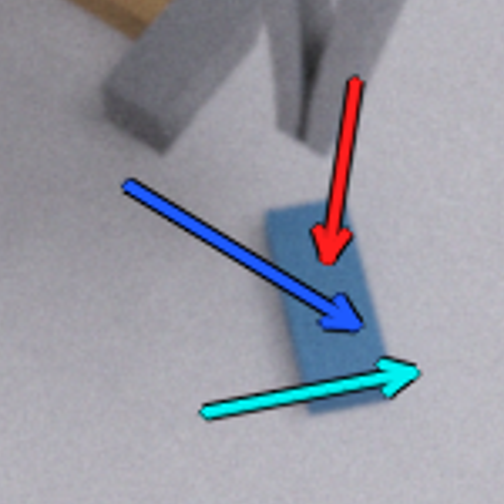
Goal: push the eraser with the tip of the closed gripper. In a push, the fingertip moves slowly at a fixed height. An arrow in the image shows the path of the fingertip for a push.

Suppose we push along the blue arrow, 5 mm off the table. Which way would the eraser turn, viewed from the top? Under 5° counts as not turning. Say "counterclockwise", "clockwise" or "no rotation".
clockwise
